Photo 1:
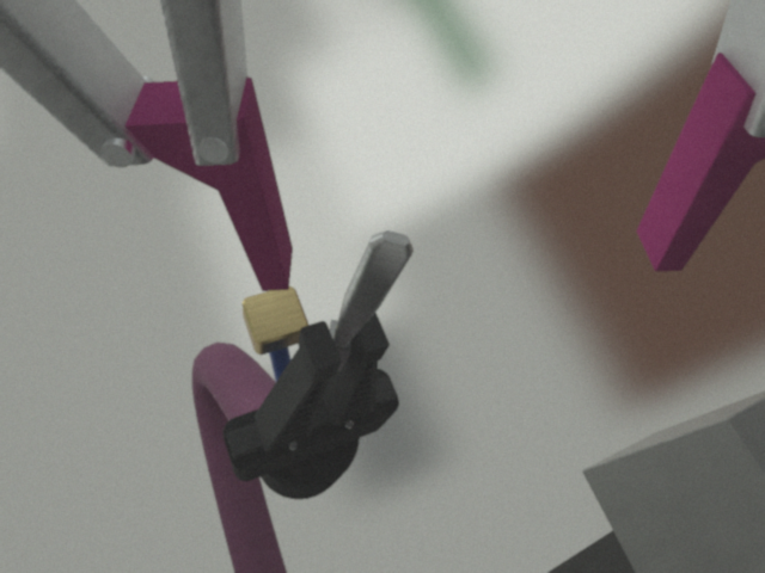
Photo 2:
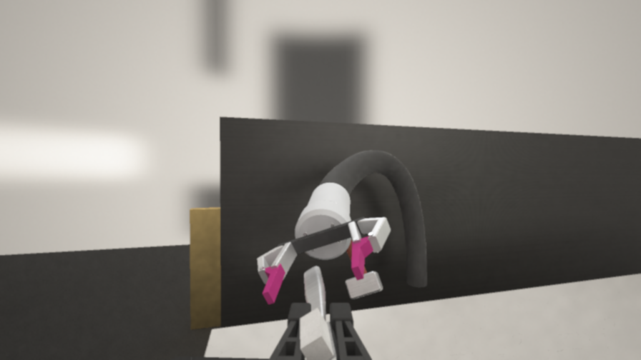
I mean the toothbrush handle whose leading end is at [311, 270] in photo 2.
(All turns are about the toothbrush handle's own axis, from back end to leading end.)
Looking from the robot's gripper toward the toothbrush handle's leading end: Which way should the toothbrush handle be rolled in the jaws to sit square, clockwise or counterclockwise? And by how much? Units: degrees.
30 deg clockwise
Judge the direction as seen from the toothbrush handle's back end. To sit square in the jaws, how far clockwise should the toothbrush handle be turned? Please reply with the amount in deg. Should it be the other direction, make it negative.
+30
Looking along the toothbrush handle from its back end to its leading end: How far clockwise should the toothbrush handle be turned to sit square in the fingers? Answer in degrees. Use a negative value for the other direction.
+30
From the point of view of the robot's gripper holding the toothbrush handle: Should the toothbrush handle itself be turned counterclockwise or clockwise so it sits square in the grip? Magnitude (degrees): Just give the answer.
30 deg clockwise
